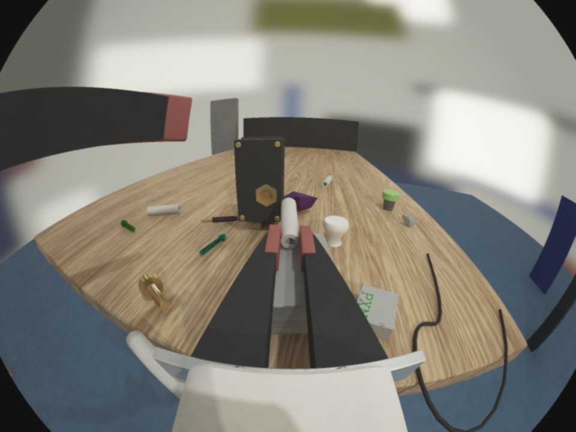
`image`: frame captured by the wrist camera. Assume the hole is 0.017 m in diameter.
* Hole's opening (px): (266, 195)
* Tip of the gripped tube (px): (288, 204)
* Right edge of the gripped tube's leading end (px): (295, 205)
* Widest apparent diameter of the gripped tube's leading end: 15 px
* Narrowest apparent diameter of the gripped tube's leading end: 13 px
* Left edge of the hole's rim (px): (259, 194)
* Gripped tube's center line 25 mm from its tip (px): (289, 216)
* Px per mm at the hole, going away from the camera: 0.8
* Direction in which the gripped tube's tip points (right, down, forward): [-0.03, -0.52, 0.85]
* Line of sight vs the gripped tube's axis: 29°
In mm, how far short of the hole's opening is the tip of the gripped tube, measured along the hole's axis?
Can't tell exactly at this size: probably 15 to 41 mm. A closer look would settle it.
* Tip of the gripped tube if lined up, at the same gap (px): (263, 203)
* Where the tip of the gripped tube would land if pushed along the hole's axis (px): (288, 196)
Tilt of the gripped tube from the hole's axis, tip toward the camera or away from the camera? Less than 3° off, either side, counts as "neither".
Toward
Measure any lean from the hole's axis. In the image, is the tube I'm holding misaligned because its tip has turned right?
No
